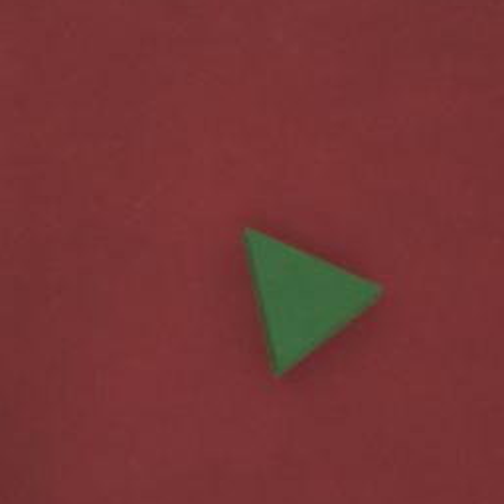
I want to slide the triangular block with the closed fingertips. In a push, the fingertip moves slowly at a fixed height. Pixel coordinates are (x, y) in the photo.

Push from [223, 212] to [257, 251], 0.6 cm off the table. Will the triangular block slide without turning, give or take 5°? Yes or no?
Yes
